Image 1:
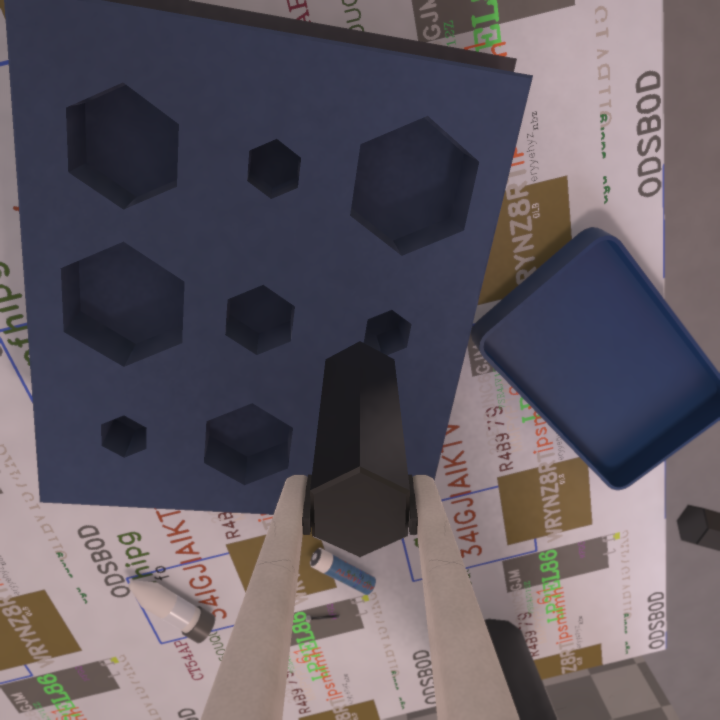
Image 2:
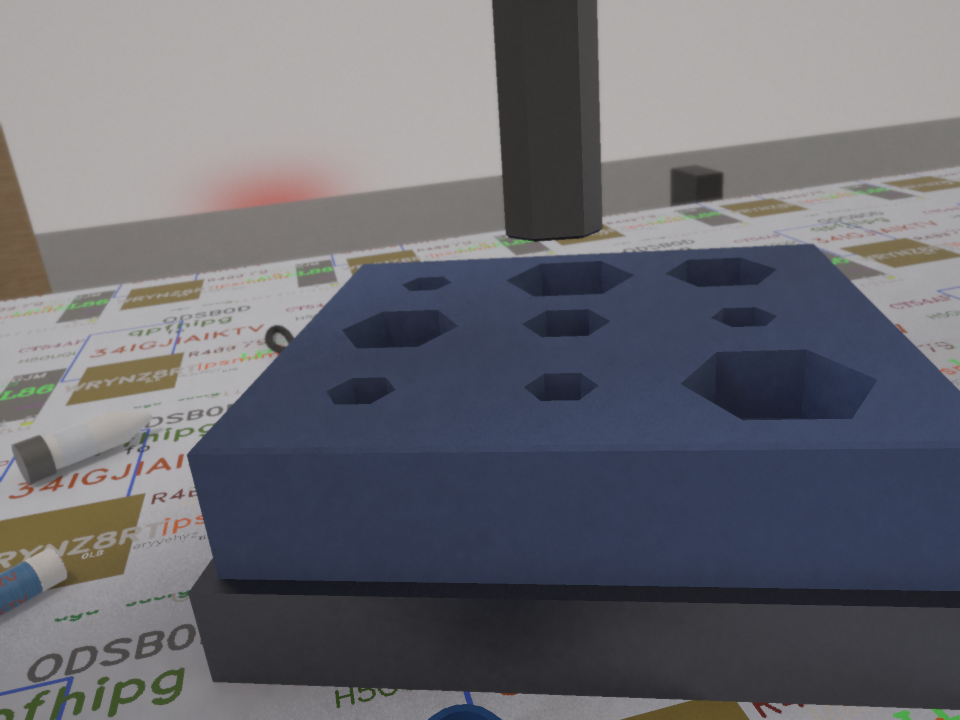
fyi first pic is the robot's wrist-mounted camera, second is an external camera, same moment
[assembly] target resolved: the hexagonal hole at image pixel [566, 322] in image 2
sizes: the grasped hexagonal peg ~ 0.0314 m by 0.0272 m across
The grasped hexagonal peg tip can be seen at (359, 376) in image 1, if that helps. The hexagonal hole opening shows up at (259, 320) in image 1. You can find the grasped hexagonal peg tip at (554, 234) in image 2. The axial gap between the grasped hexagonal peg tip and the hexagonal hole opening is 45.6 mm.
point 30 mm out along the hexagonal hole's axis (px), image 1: (257, 348)
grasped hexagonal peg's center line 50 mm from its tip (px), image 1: (359, 443)
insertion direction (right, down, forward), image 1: [-0.10, -0.43, 0.90]
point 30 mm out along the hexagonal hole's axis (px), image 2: (562, 248)
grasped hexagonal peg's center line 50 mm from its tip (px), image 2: (547, 70)
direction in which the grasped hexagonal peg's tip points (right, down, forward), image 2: [0.07, 0.96, 0.29]
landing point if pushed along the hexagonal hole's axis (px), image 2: (560, 364)
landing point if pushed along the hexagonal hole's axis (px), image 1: (349, 331)
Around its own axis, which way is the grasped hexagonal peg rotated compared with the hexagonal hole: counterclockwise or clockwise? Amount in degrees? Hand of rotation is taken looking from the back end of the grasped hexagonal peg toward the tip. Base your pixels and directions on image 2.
counterclockwise, 8.7°
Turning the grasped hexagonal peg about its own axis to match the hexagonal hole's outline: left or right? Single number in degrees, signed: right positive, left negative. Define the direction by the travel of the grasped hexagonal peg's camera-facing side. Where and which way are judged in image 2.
-8.7
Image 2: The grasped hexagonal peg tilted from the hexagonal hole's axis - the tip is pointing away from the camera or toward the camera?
toward
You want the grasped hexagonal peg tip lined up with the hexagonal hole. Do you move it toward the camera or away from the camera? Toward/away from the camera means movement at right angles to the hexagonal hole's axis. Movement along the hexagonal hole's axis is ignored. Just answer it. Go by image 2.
away
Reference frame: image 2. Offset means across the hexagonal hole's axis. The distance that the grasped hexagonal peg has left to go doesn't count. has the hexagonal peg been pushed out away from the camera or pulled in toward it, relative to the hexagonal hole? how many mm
pulled in toward the camera, 41.3 mm
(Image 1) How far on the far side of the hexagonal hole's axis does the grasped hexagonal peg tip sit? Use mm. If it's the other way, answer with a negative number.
+8.3
